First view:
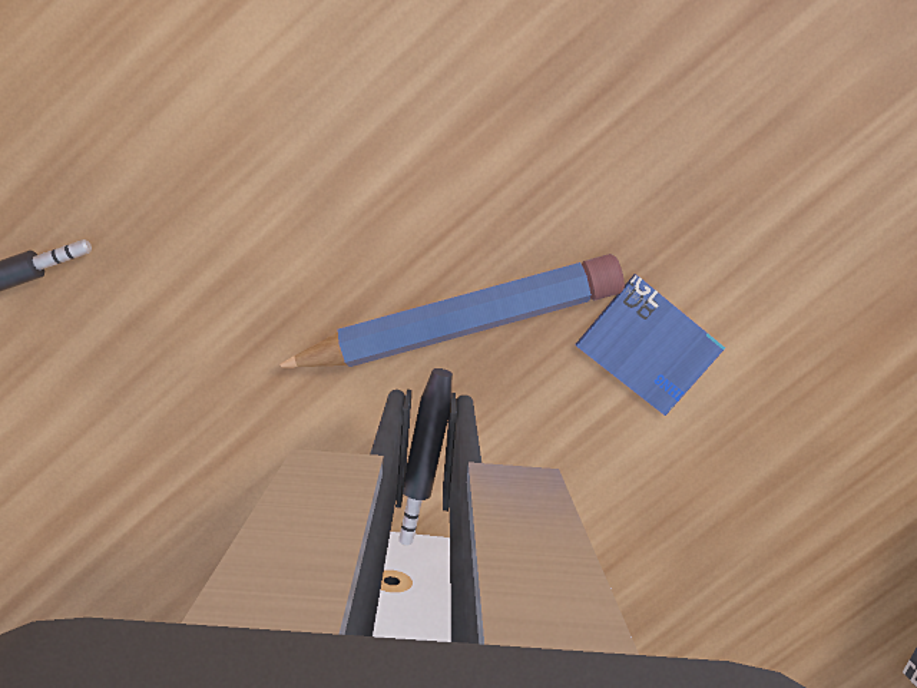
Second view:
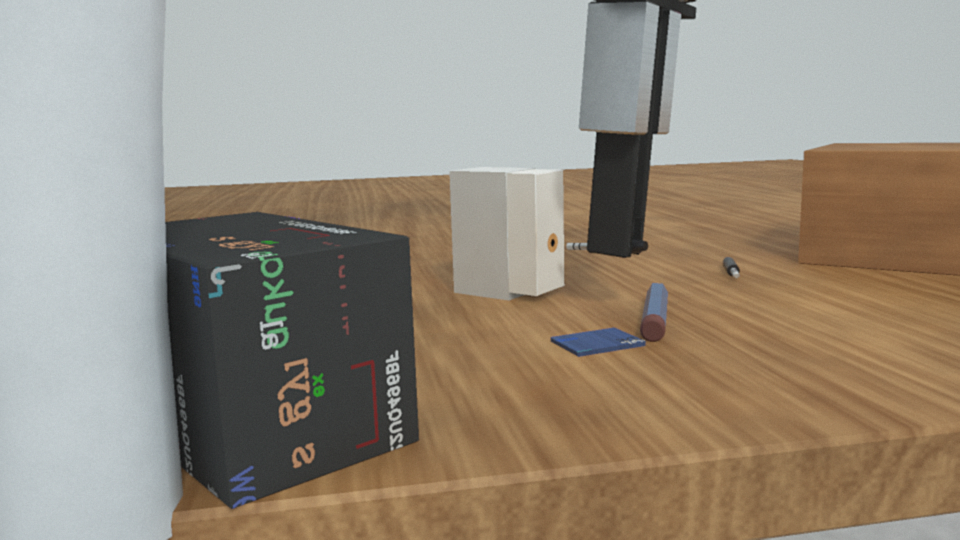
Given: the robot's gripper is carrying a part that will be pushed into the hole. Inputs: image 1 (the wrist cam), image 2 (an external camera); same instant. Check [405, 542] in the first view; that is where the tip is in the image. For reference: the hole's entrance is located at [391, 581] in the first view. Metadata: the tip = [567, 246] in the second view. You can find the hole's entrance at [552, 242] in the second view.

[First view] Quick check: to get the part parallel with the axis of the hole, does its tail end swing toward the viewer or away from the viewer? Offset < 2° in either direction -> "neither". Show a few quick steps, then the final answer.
If it were straight, the part would be seen about 62° from end-on
It's seen about 57° from end-on
Its tail end leans 62 - 57 = 5° toward the viewer, so its tip points away from the viewer
So: Away
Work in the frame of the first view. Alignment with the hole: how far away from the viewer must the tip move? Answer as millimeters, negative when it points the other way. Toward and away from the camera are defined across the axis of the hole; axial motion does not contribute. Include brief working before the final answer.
The first view: tip at [405, 542], hole at [391, 581]
The second view: tip at [567, 246], hole at [552, 242]
Let g be the gap along the axis, d the offset away from the first view's camera, and s the offset to the right in the first view
s ≈ 2.0 mm
In the first view it looks 9.2 mm out along the axis: 0.86 g + 0.52 d = 9.2
In the second view it looks 1.1 mm across the axis (down is positive): 0.99 d + 0.15 s = 1.1
Solving: g = 10.2 mm, d = 0.8 mm
So: -0.8
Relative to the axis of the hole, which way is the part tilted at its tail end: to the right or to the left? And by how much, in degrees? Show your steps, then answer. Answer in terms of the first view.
Tip at [405, 542]
30 mm back along its center line: [429, 431]
If it were straight, that would be at [421, 425]
The difference has a component of 8.9 px to the right
At about 4.37 px/mm, that's 8.9 / 4.37 = 2.0 mm
Its tail end leans asin(2.0 / 30) = 4° that way, so its tip points to the left
So: Right, 4°
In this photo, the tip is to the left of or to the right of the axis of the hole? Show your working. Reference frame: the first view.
Tip at [405, 542], hole at [391, 581]
Gap along the axis ≈ 10.2 mm
Pushed straight in, it lands at [400, 580]
Its miss has a component of 8.2 px to the right
Scale that way ≈ 4.13 px/mm
Offset = 8.2 / 4.13 = 2.0 mm
So: Right
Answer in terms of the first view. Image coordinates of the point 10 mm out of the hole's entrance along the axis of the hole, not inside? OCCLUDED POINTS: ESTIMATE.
[396, 543]
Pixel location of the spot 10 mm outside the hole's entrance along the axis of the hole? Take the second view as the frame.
[569, 244]
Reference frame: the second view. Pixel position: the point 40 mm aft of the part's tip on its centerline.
[637, 245]
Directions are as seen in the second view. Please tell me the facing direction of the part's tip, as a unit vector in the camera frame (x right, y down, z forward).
[-0.75, -0.01, 0.66]
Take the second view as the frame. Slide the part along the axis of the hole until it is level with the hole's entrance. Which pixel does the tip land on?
[550, 244]
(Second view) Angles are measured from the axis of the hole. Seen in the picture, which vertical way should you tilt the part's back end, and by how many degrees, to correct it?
Down, 4°
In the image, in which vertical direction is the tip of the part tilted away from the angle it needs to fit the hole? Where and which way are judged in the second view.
Down
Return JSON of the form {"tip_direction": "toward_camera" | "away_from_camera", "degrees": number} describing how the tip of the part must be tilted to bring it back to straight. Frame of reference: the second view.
{"tip_direction": "toward_camera", "degrees": 5}
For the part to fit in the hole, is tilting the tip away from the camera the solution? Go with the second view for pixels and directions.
No
